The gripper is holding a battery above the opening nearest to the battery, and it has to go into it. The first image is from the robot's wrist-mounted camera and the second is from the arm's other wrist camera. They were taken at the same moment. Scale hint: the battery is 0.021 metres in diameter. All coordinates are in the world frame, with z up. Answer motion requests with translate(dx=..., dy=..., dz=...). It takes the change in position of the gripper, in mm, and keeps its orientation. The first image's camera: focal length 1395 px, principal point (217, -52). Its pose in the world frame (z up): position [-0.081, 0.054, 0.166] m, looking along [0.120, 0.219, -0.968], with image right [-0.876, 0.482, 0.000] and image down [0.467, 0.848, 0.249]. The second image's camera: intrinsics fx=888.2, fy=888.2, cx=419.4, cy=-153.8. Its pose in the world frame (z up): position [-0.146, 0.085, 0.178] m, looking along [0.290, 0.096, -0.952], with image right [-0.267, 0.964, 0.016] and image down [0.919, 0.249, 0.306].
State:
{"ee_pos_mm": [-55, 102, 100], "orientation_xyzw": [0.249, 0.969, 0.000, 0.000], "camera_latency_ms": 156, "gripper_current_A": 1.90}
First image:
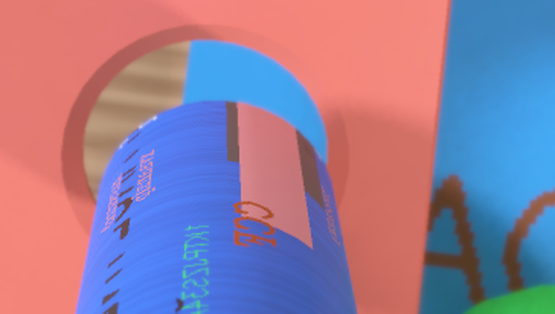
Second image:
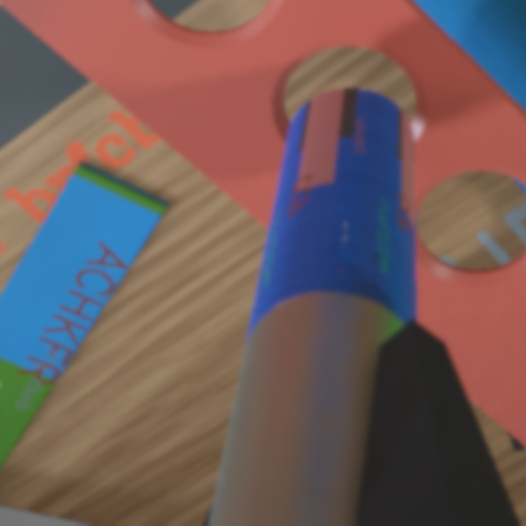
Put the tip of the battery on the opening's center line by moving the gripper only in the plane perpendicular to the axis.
translate(dx=1, dy=-1, dz=0)
